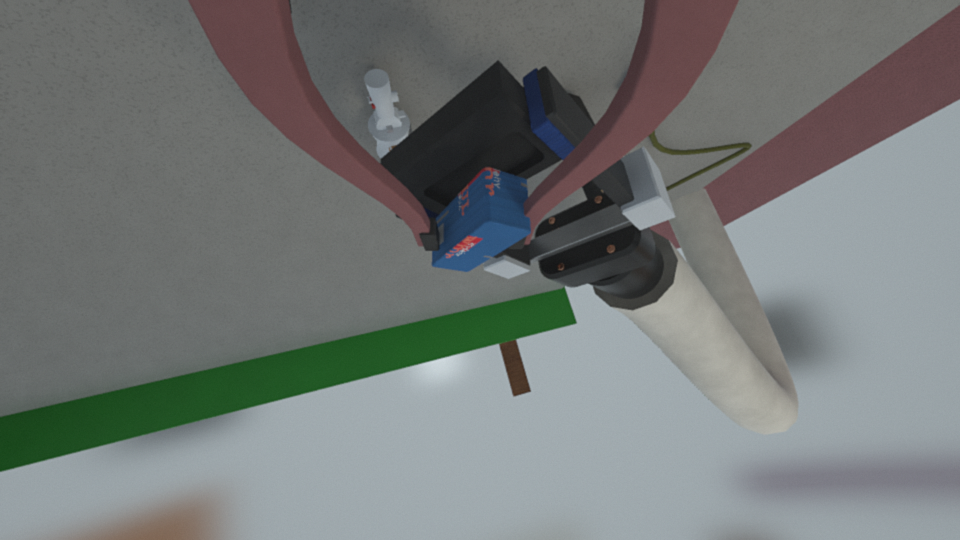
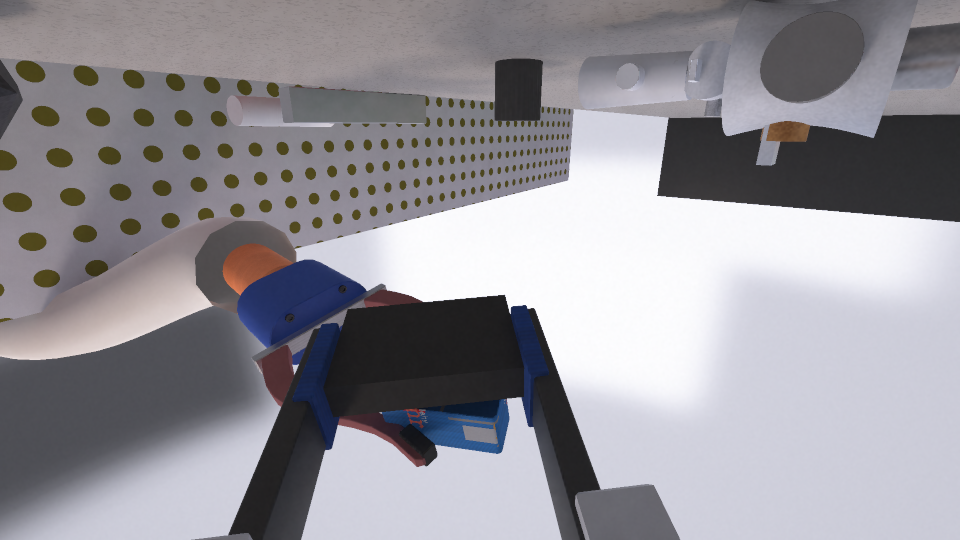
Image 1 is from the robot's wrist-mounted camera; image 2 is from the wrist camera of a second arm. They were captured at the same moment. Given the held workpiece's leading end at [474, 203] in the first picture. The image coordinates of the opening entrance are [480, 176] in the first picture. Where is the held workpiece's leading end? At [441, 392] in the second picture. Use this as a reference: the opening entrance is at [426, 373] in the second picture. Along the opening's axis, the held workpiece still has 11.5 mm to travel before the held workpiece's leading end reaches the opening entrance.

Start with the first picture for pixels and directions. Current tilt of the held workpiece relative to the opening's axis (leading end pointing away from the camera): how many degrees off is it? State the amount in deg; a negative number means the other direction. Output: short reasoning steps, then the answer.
Leading end at [474, 203]
20 mm back along its center line: [475, 247]
If it were straight, that would be at [478, 245]
The difference has a component of 1.5 px away from the camera
At about 1.11 px/mm, that's 1.5 / 1.11 = 1.4 mm
Its tail end leans asin(1.4 / 20) = 4° that way, so its leading end points toward the camera
=> -4
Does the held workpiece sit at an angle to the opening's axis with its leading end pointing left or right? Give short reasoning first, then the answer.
Leading end at [474, 203]
20 mm back along its center line: [475, 247]
If it were straight, that would be at [478, 245]
The difference has a component of 2.8 px left
At about 2.47 px/mm, that's 2.8 / 2.47 = 1.1 mm
Its tail end leans asin(1.1 / 20) = 3° that way, so its leading end points right
=> Right
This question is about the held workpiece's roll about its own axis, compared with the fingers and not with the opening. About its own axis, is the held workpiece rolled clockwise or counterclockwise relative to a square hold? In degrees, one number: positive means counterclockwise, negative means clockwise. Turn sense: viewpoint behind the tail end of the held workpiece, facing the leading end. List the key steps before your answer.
Across its leading end, its midline runs from [454, 198] to [494, 208]
Square in the fingers, that would run from [452, 203] to [497, 203]
So it's rolled about 29° clockwise
=> -29
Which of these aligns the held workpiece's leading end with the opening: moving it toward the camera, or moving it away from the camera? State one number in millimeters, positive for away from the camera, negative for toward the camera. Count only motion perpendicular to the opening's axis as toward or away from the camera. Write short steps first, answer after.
The first picture: leading end at [474, 203], opening at [480, 176]
The second picture: leading end at [441, 392], opening at [426, 373]
Let g be the gap along the axis, d the offset away from the first picture's camera, and s the offset to the right in the first picture
s ≈ -3.5 mm
In the first picture it looks 10.9 mm out along the axis: 0.79 g + 0.61 d + 0.01 s = 10.9
In the second picture it looks 4.6 mm across the axis (right is positive): 0.51 d - 0.86 s = 4.6
Solving: g = 11.4 mm, d = 3.1 mm
=> -3.1
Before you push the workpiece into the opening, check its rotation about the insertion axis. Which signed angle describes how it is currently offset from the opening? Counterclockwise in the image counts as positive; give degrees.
+20°
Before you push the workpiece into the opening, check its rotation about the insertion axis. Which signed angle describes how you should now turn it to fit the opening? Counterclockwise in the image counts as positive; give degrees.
-20°
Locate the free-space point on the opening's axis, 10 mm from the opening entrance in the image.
[482, 195]
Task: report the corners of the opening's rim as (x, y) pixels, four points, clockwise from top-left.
[419, 193], [516, 128], [547, 157], [454, 211]
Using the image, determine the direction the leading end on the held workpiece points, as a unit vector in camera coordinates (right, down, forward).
[-0.03, -0.95, 0.32]
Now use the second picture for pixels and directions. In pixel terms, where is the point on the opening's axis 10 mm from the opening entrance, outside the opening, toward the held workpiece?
[429, 390]
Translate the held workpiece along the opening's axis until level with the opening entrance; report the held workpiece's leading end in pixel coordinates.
[438, 372]
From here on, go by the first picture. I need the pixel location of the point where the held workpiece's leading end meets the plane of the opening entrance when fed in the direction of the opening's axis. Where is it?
[472, 181]
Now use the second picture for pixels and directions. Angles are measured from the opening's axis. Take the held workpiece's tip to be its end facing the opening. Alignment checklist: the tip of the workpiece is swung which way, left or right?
left
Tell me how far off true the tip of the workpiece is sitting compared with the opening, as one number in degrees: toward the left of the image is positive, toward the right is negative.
5°
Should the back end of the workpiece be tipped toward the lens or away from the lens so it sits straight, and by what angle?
Away from the lens, 2°
